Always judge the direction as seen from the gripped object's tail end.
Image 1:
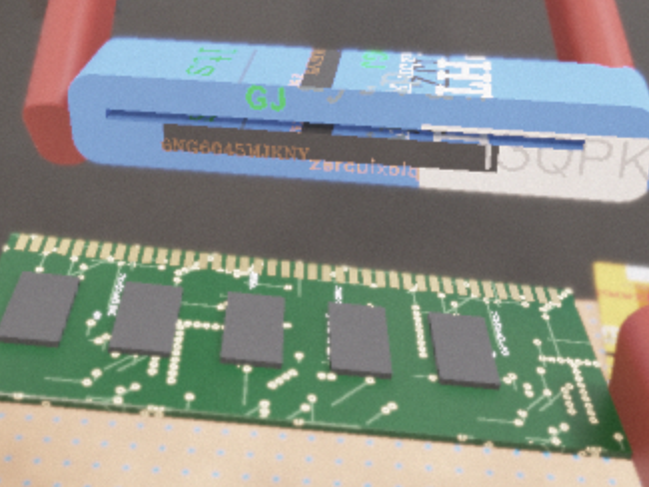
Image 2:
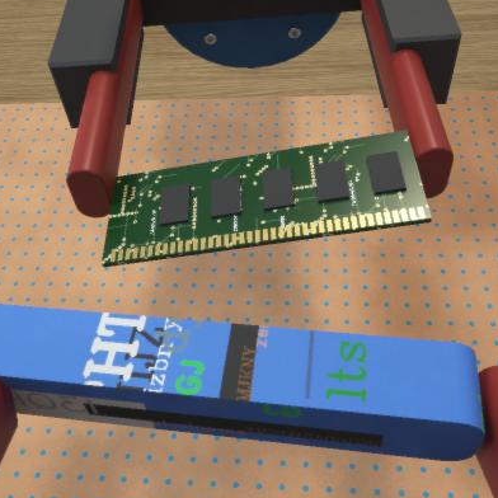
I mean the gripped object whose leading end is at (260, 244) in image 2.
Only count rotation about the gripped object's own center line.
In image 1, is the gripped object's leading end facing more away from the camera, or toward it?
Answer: away
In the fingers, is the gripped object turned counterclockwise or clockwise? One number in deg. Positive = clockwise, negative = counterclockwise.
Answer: 8
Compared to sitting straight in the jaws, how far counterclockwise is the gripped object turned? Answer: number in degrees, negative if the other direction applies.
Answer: -8
